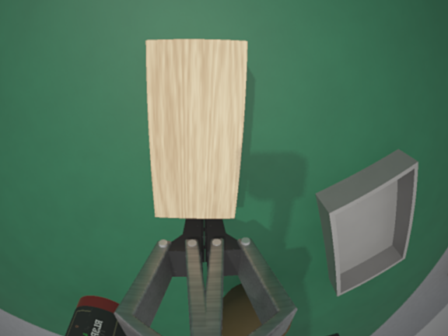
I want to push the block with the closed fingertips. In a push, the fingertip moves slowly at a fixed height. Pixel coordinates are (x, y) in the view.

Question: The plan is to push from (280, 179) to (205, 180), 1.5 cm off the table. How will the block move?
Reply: It slides, and turns clockwise by about 30° (seen from above).
